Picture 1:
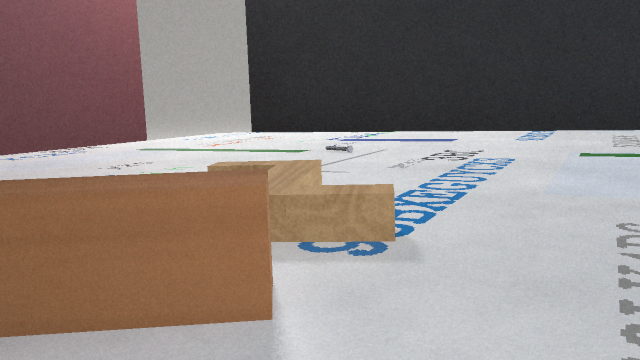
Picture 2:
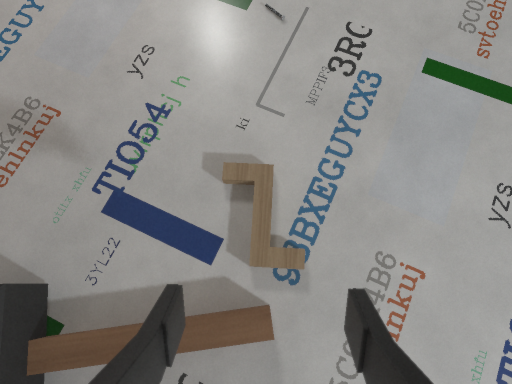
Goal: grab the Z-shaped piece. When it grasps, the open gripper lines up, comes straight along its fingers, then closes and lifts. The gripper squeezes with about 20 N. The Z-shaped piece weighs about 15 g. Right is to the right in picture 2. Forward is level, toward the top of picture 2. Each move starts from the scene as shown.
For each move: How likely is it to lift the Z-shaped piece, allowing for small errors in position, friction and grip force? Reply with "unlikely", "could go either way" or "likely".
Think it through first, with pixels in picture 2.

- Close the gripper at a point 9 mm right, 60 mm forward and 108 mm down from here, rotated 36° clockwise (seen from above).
Open fingertips: (241, 195) and (312, 246)
Their height above the table: 6 mm
Way in: a finger hits the Z-shaped piece at (304, 266).
Answer: unlikely

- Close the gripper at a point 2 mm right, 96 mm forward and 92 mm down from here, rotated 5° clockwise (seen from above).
Open fingertips: (222, 167) and (311, 176)
Their height above the table: 22 mm
Way in: clear.
Between the pads: nothing. They close 5 mm short of it.
Answer: unlikely

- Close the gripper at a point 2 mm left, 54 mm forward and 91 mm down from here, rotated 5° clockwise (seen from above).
Open fingertips: (215, 218) and (308, 228)
Their height above the table: 23 mm
Way in: clear.
Between the pads: nothing. They close 5 mm short of it.
Answer: unlikely
